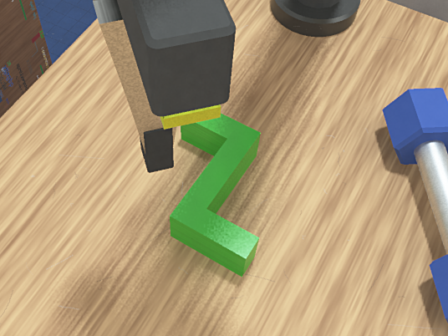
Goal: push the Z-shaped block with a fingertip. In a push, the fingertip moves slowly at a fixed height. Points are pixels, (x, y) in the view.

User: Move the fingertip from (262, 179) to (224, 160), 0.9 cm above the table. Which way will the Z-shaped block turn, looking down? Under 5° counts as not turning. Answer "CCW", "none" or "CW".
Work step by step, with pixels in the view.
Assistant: In the view, it goes mostly left.
The center of mass is at (216, 183). Projected to the push's height, it's at (215, 188).
The push's line passes above the center of mass.
Pushing left, above the center of mass, turns it counterclockwise.
Answer: CCW
